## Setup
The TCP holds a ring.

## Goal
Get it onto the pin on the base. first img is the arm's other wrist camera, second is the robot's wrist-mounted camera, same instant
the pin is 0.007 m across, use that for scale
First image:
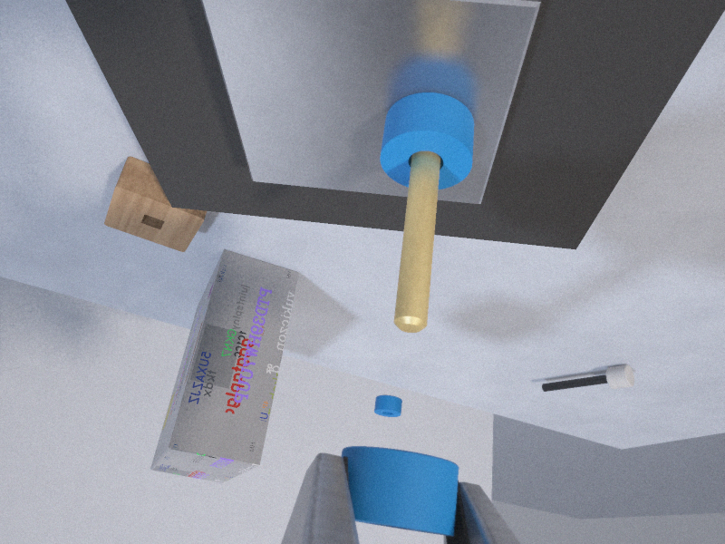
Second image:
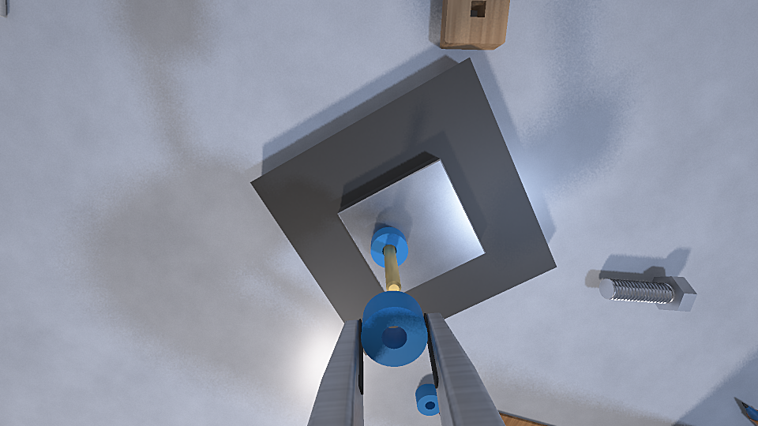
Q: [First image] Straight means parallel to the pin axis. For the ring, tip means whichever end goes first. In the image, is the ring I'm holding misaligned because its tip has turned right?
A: Yes
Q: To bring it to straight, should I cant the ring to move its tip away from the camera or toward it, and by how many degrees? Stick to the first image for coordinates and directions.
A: Tip away from the camera, 4°
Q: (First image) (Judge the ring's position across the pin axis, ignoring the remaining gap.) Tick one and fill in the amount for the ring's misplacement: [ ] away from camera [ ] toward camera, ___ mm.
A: Away from camera, 3.2 mm
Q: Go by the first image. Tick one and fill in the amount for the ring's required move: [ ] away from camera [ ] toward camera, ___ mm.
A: Toward camera, 3.2 mm
